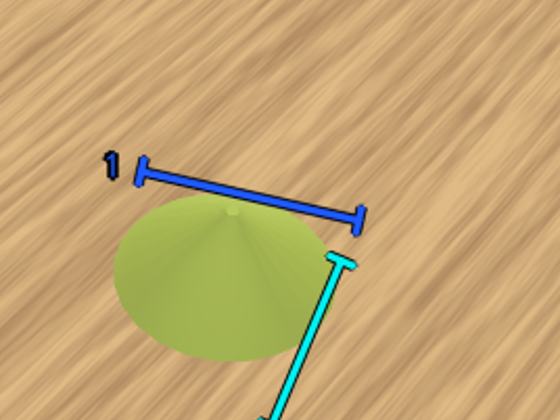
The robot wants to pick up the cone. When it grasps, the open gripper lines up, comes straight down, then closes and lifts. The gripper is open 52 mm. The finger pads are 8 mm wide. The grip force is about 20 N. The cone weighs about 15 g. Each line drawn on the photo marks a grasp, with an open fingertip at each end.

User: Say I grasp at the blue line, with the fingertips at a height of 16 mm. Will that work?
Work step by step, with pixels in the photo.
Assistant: Open fingertips: (141, 171) and (358, 220)
Way in: clear.
The fingers overlap it by 1 mm from their tips.
They meet a corner or a slope.
That's too steep for friction to hold.
Answer: No.
